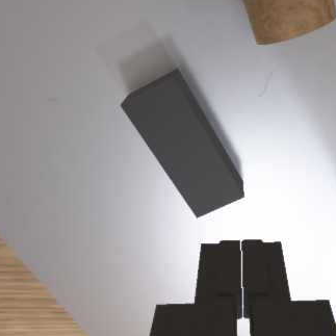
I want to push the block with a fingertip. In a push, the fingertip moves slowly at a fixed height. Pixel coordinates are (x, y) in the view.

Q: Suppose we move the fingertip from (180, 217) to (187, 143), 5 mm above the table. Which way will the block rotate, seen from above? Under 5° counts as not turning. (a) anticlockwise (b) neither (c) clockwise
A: a
